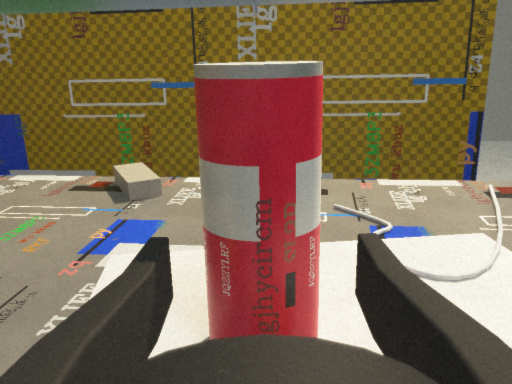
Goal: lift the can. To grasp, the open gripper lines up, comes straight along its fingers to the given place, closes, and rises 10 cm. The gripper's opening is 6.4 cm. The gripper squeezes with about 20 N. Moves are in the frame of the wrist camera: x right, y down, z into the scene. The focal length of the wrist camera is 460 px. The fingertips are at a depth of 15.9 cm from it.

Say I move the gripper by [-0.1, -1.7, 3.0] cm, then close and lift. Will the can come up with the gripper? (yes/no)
no

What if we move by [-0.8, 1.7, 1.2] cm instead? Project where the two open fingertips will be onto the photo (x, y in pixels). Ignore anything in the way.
[156, 308] and [328, 305]

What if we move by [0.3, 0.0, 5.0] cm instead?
[197, 250] and [338, 247]

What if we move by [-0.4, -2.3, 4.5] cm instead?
[180, 199] and [324, 196]

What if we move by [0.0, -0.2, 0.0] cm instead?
[171, 261] and [356, 258]

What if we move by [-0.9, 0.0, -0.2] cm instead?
[143, 269] and [329, 266]

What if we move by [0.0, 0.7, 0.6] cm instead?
[174, 284] and [352, 281]

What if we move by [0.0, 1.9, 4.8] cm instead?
[190, 292] and [333, 290]
